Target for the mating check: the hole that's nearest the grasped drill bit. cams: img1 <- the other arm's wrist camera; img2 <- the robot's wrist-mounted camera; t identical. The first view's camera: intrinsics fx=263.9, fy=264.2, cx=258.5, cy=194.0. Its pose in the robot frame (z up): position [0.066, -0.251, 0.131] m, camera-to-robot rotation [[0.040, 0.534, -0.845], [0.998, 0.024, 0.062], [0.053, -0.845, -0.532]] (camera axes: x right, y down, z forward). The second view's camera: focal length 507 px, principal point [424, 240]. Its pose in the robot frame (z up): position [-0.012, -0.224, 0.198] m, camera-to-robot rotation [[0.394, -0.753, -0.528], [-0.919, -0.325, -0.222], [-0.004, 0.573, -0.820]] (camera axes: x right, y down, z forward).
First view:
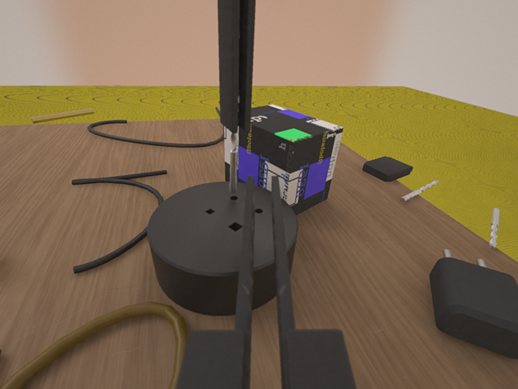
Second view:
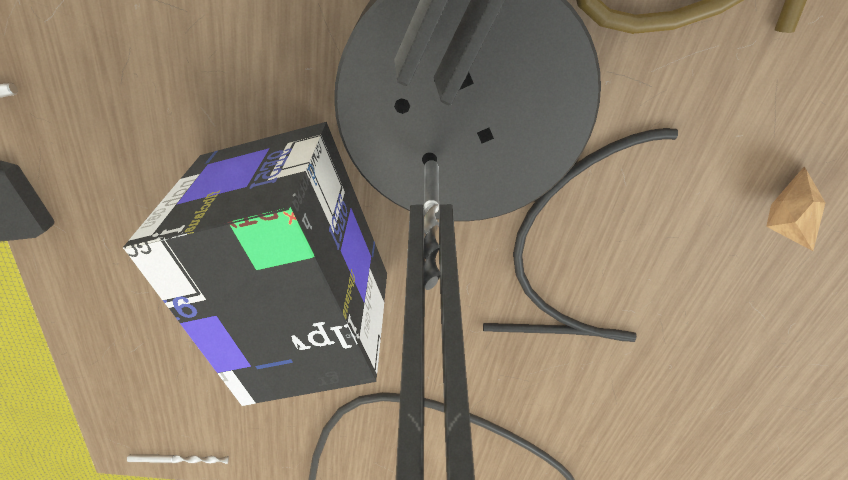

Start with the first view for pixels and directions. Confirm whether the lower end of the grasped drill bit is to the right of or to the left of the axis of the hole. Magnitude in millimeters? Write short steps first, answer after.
Leading end at [233, 191], hole at [234, 198]
Gap along the axis ≈ 5.0 mm
Pushed straight in, it lands at [233, 198]
Its miss has a component of 0.9 px to the left
Scale that way ≈ 1.48 px/mm
Offset = 0.9 / 1.48 = 0.6 mm
Final answer: 0.6 mm left
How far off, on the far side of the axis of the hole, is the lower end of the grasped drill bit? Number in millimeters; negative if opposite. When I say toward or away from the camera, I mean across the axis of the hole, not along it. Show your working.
The first view: leading end at [233, 191], hole at [234, 198]
The second view: leading end at [431, 165], hole at [429, 159]
Let g be the gap along the axis, d the offset away from the first view's camera, and s the offset to the right in the first view
s ≈ -0.6 mm
In the first view it looks 4.1 mm out along the axis: 0.84 g + 0.55 d = 4.1
In the second view it looks 2.2 mm out along the axis: 0.44 g + 0.83 d - 0.33 s = 2.2
Solving: g = 5.1 mm, d = -0.3 mm
Final answer: -0.3
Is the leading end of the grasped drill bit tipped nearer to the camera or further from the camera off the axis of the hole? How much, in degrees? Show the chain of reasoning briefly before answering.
If it were straight, the grasped drill bit would be seen about 58° from end-on
It's seen about 56° from end-on
Its rear end leans 58 - 56 = 2° nearer to the camera, so its leading end points further from the camera
Final answer: 2° further
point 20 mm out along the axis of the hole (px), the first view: [234, 171]
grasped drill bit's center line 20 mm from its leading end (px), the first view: [233, 165]
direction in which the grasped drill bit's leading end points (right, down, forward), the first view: [-0.08, 0.83, 0.56]
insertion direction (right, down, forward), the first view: [-0.05, 0.85, 0.53]
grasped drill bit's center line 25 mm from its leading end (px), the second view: [431, 199]
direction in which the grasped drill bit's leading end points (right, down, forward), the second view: [0.01, -0.54, 0.84]
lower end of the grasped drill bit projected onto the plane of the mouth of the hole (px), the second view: [431, 159]
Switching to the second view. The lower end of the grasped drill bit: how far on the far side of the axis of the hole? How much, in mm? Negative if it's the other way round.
0.1
